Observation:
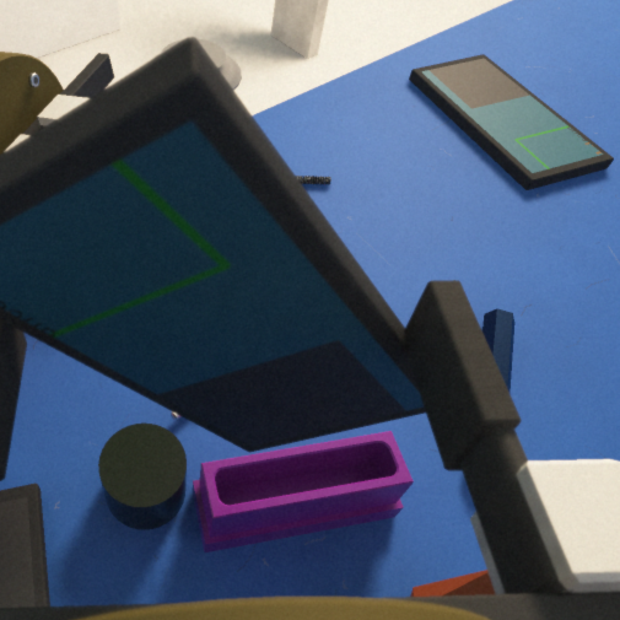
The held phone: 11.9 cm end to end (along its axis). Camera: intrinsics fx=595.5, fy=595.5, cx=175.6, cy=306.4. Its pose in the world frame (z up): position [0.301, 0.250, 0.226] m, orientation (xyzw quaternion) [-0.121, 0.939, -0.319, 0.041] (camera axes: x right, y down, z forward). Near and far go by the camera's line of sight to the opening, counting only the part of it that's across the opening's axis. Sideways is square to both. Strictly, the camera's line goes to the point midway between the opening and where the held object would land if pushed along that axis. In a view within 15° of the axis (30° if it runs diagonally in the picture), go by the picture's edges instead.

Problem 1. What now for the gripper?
Tilt the held phone's rear end 26° right and 24° to the far side, pivoting on its lower end. Twist it 11° counterclockwise, as seen from its rear end. Move the held phone 2.0 mm left and 2.0 mm to the far side. Then slide it straight in.
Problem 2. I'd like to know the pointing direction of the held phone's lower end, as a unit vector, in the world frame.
[-0.52, -0.23, -0.82]
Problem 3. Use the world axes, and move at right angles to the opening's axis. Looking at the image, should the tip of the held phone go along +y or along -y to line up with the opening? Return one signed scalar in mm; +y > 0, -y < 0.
-2.5
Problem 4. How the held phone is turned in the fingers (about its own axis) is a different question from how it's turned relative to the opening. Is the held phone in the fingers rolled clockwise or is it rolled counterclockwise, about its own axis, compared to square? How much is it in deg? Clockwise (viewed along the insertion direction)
0°
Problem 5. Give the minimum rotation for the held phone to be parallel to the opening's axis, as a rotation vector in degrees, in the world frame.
[14, -32, 0]
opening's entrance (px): (306, 472)
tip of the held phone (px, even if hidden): (338, 418)
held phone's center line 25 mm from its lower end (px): (301, 389)
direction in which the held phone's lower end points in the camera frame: [0.56, 0.43, 0.71]
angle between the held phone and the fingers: 84°
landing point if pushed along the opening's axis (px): (309, 480)
